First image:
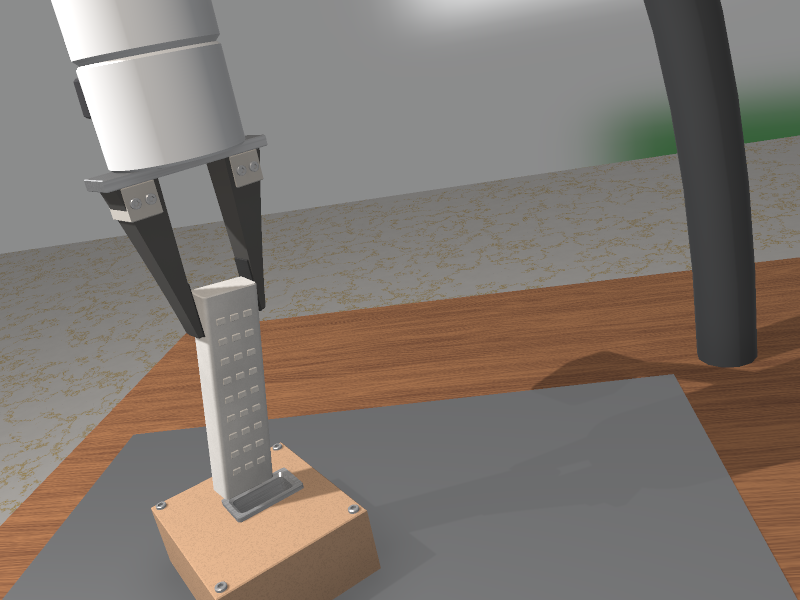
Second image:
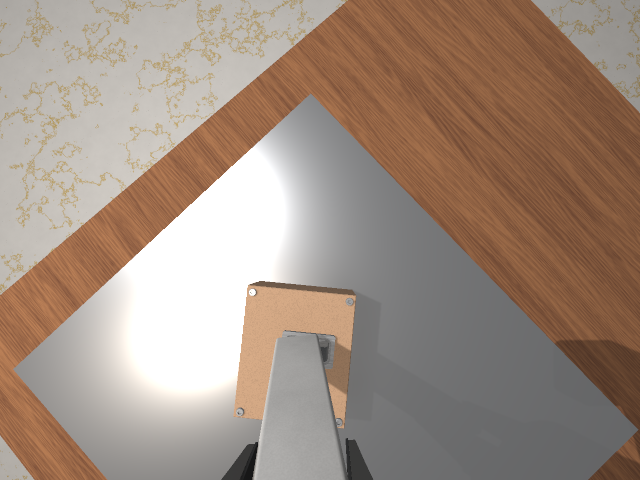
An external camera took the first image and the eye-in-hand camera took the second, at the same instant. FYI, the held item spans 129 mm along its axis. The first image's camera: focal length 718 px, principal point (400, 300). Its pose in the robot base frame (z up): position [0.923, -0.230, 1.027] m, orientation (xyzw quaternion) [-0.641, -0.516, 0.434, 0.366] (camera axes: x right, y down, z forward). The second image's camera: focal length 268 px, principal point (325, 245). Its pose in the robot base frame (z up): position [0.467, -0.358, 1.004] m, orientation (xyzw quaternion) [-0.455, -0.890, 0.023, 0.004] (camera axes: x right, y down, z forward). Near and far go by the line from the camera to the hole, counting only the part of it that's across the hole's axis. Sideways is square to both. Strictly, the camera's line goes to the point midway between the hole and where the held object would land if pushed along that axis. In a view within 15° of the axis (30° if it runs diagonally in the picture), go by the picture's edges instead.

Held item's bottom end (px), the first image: (243, 483)
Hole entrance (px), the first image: (262, 491)
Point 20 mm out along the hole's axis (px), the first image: (254, 464)
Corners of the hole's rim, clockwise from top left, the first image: (230, 499), (280, 473), (293, 484), (242, 512)
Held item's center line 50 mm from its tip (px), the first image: (236, 412)
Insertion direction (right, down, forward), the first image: [0.18, 0.92, 0.35]
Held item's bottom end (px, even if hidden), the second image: (297, 345)
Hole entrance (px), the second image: (307, 350)
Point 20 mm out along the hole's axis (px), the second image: (305, 359)
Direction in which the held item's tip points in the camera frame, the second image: [-0.11, -0.07, 0.99]
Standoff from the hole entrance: 8.2 mm
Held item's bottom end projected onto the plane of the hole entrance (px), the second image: (298, 342)
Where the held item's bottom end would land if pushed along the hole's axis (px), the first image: (247, 494)
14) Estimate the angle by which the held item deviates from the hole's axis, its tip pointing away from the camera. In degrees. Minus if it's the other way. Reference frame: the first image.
3
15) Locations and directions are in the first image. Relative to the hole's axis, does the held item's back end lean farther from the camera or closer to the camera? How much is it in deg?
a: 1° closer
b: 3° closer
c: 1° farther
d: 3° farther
b
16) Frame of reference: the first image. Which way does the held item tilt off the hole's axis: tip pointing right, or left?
Left
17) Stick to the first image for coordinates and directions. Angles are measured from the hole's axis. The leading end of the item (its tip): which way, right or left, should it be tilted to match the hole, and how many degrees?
Right, 9°
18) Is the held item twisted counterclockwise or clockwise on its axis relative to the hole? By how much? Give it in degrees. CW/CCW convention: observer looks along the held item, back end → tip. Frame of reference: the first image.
Counterclockwise, 8°
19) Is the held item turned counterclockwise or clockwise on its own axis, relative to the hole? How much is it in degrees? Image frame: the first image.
Counterclockwise, 8°
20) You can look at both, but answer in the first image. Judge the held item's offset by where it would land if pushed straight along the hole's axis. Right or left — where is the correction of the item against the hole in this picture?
Right
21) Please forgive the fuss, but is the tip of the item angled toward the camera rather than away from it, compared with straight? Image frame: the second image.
Yes
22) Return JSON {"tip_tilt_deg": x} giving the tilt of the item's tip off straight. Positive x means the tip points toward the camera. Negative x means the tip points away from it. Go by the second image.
{"tip_tilt_deg": 4}
